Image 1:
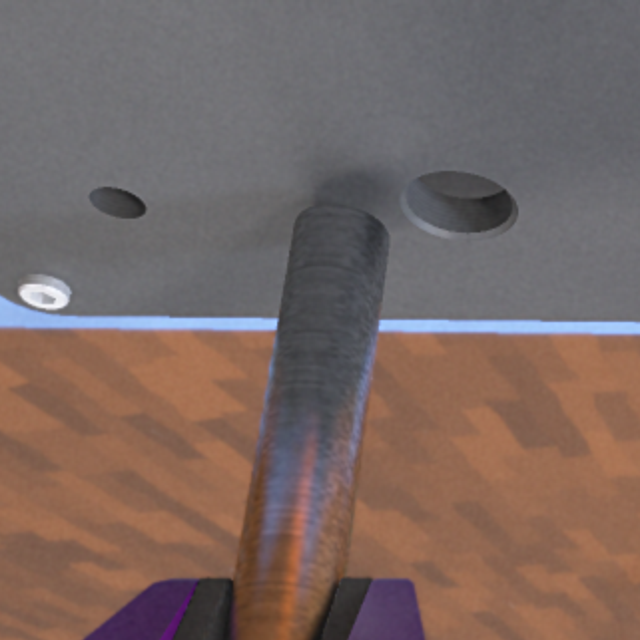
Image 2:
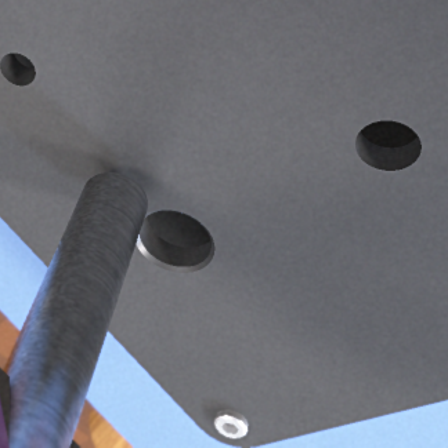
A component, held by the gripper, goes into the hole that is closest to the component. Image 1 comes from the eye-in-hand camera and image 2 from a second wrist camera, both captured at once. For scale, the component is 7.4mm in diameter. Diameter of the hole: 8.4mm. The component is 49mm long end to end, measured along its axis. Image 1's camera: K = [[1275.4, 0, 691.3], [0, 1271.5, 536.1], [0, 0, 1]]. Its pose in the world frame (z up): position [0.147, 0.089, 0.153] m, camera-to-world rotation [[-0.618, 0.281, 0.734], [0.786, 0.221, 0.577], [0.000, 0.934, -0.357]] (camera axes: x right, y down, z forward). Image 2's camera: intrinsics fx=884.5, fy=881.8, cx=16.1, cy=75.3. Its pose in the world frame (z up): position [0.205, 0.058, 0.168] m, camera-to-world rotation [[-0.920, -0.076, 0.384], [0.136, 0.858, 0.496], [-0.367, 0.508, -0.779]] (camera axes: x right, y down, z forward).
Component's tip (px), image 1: [342, 234]
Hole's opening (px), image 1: [459, 207]
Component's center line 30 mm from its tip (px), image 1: [290, 581]
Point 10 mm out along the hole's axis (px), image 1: [450, 316]
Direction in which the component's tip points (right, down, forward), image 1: [0.00, -0.90, 0.43]
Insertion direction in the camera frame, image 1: [0.00, -0.93, 0.36]
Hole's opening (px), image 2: [173, 241]
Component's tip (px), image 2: [114, 200]
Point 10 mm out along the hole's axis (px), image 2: [152, 303]
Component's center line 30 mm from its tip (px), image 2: [33, 411]
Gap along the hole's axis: 2 mm
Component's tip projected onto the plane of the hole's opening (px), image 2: [121, 186]
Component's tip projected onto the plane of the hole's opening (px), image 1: [345, 208]

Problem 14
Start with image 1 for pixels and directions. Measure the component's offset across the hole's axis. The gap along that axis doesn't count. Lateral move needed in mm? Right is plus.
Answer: 9 mm

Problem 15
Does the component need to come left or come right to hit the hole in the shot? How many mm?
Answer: Right, 9 mm

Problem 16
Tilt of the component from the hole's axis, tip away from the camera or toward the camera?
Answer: Away

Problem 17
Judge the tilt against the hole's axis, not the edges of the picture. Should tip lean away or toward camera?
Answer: toward

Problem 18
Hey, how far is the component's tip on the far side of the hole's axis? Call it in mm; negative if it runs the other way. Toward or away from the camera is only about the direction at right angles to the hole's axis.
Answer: 2

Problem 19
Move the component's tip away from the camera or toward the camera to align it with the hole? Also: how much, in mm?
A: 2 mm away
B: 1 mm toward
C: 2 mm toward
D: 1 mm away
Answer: C

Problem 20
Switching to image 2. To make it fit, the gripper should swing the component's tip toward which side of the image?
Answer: Right

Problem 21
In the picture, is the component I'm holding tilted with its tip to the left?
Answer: Yes
